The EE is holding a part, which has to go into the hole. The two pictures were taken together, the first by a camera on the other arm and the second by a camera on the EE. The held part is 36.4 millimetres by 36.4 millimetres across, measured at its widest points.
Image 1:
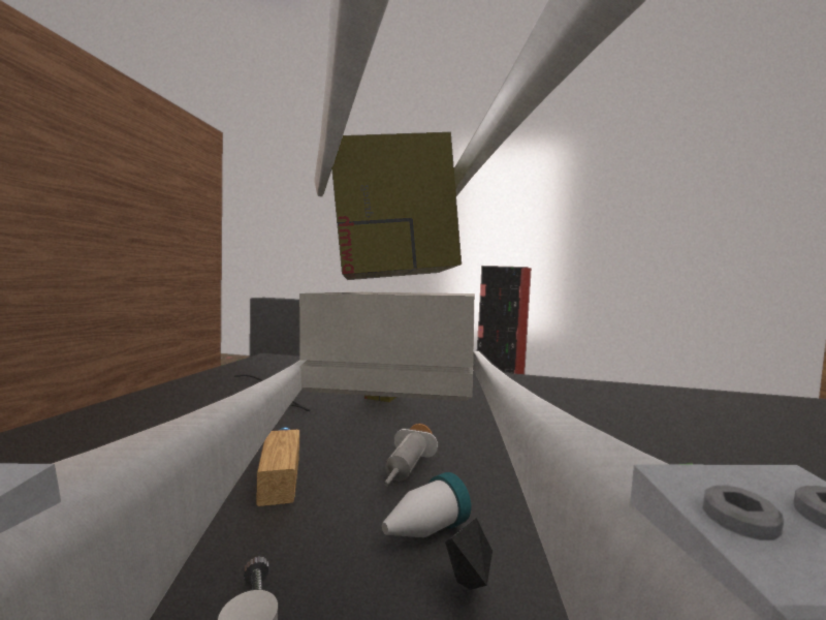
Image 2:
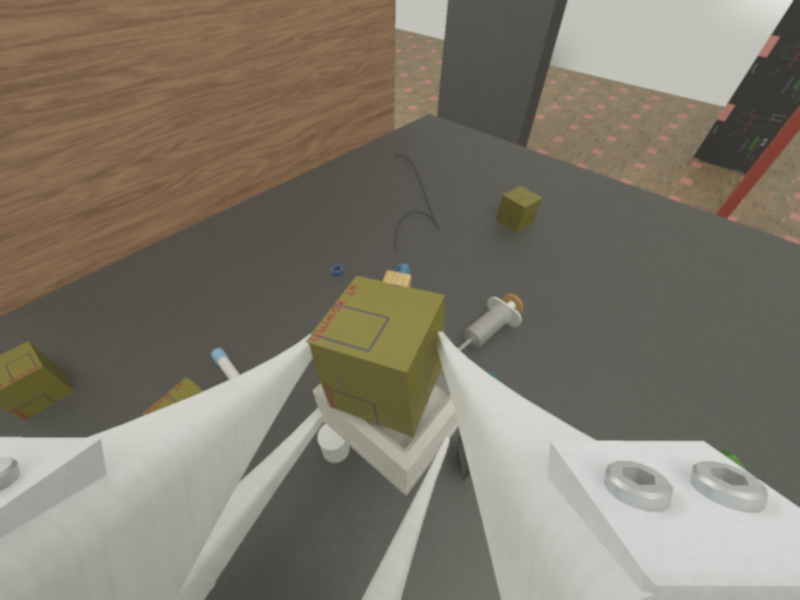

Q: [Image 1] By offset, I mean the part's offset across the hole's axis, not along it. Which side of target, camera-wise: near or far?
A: Near.
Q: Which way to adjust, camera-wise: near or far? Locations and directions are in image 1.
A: Far.
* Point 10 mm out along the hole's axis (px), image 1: [401, 265]
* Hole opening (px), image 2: [398, 383]
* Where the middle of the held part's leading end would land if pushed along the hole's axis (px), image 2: [389, 392]
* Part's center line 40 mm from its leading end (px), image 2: [378, 317]
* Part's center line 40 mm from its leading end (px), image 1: [387, 156]
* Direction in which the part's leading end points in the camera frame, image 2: [0.07, 0.74, 0.67]
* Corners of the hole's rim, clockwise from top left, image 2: [333, 388], [393, 333], [461, 378], [404, 447]
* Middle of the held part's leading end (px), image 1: [397, 273]
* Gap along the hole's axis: 7.0 mm
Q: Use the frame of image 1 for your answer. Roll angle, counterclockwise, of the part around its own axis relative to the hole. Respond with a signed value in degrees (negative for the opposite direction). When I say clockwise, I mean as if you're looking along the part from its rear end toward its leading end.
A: 17
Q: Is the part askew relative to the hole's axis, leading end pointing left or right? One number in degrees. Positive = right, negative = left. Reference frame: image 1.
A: 6
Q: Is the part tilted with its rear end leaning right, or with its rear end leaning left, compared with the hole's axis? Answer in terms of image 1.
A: Left
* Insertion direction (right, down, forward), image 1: [-0.01, 1.00, 0.06]
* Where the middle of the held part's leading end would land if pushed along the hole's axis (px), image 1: [397, 293]
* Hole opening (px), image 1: [401, 293]
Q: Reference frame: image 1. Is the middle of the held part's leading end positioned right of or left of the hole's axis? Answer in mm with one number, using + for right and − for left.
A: -1.2
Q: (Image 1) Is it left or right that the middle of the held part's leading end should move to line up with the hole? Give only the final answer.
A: Right
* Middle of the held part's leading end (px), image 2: [389, 384]
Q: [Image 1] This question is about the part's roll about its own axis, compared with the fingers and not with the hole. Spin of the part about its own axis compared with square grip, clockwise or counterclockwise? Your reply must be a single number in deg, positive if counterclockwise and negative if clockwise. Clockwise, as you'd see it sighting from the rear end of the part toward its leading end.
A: -23
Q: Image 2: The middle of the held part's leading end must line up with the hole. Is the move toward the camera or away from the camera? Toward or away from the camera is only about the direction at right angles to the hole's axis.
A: Away
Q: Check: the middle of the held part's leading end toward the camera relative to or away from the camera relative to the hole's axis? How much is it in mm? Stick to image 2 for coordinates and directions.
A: Toward, 4.5 mm
